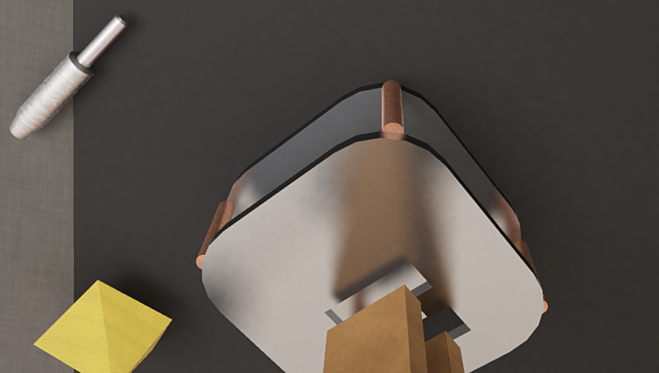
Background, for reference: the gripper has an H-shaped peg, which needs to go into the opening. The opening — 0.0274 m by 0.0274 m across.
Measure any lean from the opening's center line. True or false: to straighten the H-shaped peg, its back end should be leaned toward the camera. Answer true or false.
false
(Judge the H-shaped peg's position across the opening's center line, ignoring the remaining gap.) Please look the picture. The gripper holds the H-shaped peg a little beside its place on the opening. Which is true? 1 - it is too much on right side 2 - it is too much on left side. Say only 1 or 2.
2
